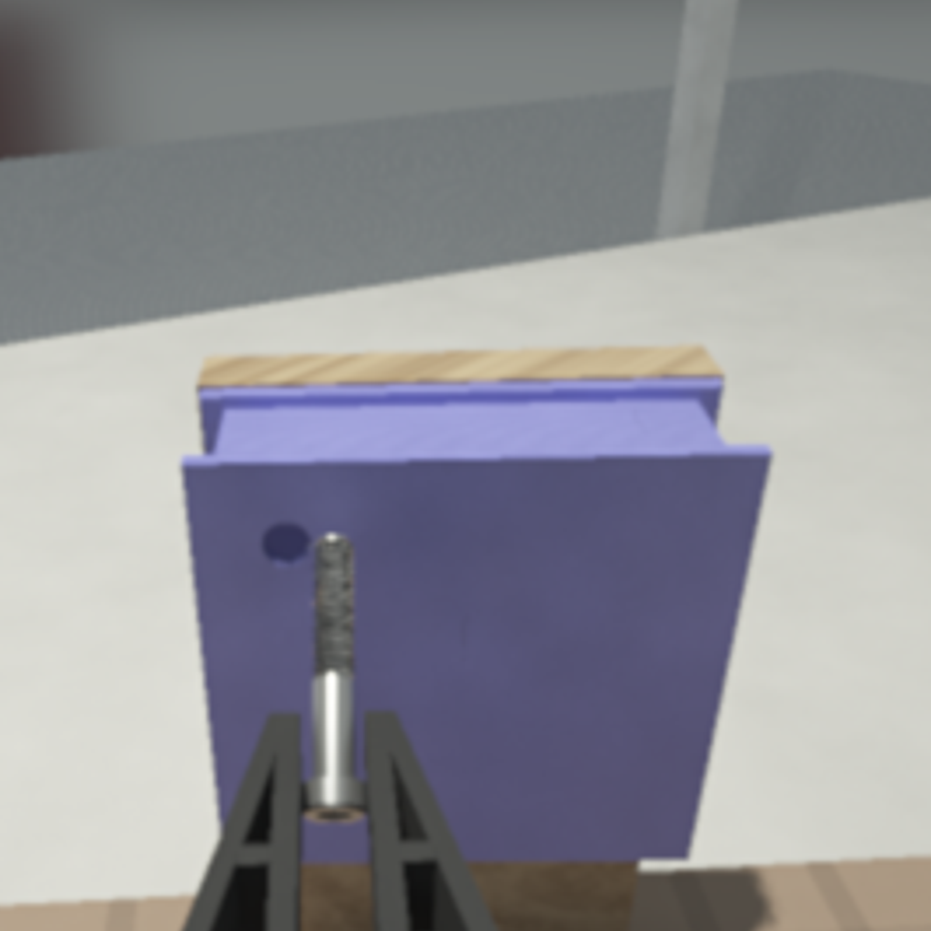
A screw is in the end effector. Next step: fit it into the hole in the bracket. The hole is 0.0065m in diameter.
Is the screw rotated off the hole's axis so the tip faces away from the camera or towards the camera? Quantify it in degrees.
towards, 33 degrees

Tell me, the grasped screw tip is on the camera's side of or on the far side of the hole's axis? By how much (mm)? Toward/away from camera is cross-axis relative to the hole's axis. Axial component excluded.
camera's side, 3.1 mm

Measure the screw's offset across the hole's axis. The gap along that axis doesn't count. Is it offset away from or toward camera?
Toward

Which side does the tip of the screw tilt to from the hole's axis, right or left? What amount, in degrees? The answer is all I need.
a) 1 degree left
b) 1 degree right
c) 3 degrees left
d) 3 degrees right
c

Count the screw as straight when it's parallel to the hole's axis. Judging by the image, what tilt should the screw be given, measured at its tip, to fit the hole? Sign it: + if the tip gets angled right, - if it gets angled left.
3°
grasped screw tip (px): (333,543)
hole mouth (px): (286,544)
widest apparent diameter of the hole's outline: 50 px
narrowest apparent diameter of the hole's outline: 43 px
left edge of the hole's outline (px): (261,543)
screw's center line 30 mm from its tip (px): (334,776)
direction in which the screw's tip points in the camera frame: [0.01, -0.91, 0.40]
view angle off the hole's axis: 29 degrees
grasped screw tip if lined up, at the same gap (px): (284,562)
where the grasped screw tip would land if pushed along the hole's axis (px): (334,526)
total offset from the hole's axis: 6.8 mm
